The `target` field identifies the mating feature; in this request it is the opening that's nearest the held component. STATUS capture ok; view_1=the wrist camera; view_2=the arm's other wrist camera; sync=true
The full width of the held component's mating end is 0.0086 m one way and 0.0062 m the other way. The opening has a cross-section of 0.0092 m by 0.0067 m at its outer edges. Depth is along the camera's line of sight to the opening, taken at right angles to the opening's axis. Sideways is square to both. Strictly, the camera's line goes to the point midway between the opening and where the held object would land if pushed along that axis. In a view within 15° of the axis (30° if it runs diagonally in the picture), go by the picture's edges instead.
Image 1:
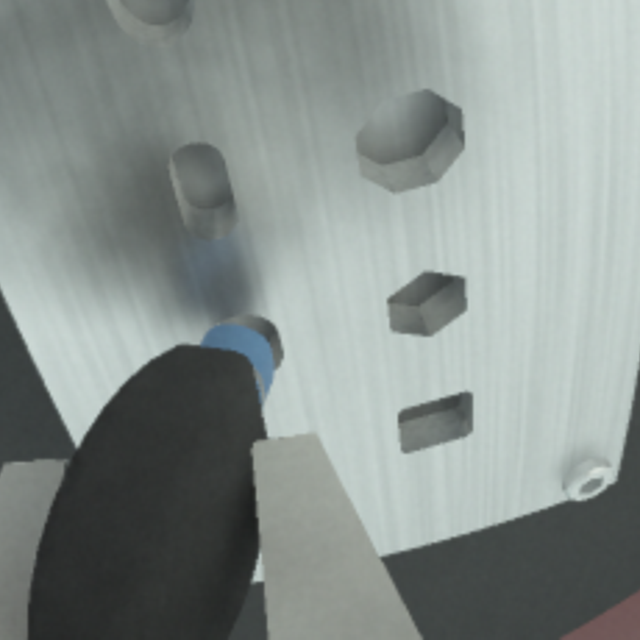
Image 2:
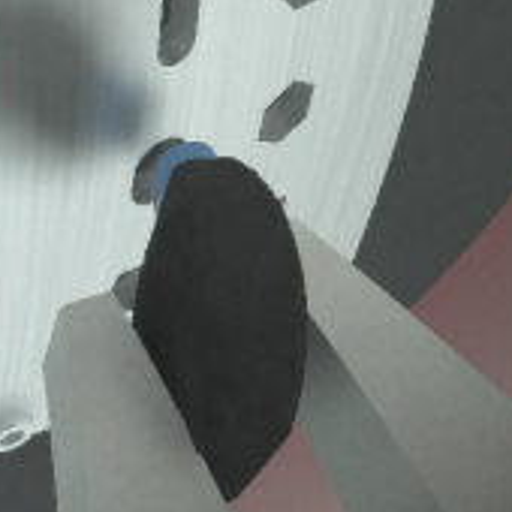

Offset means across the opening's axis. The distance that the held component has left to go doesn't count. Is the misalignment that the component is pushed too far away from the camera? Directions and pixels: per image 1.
No

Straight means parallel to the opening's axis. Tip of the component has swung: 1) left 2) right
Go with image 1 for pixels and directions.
2

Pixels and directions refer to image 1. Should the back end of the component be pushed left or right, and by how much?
Right, 22°

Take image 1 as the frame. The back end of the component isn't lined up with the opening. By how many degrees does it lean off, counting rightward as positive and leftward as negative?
-22°

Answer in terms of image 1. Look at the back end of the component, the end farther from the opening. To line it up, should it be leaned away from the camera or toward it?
Toward it

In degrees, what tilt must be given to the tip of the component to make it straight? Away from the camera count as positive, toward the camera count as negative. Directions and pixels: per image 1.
+6°

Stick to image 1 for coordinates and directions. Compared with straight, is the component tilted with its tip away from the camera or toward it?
It's tilted with its tip toward the camera.

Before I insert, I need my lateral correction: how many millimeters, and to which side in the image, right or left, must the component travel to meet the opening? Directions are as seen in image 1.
0.6 mm, right

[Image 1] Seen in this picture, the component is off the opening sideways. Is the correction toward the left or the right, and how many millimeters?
Toward the right, 0.6 mm

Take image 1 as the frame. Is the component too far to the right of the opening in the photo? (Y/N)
N
